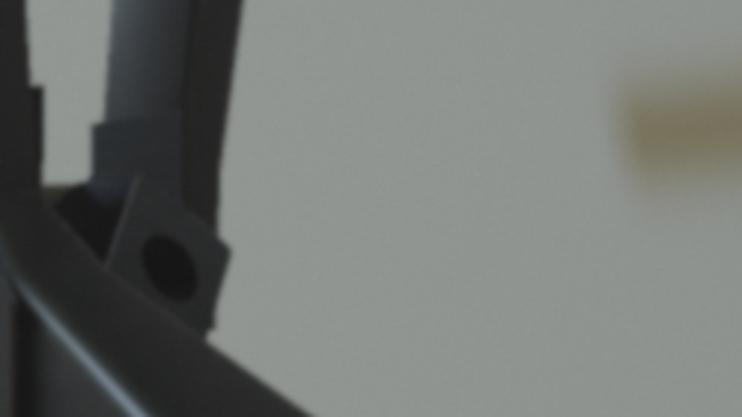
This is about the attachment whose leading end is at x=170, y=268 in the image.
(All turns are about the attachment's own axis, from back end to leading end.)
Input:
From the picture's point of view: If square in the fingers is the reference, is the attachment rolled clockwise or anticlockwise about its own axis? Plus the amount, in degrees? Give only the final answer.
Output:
25° clockwise
